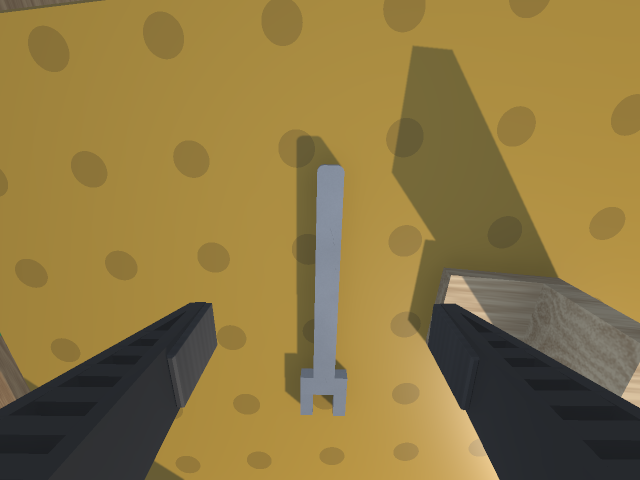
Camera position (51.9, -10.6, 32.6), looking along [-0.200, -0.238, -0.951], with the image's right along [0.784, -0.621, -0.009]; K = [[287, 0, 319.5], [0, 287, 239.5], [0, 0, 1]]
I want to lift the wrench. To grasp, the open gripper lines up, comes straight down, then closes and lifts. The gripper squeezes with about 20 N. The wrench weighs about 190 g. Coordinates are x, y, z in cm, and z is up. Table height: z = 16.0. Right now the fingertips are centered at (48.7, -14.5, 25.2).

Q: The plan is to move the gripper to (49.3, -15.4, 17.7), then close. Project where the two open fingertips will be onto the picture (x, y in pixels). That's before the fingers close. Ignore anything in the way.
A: (283, 248) and (399, 248)

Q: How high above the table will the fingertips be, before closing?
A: 1.7 cm

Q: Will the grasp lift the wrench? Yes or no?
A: No
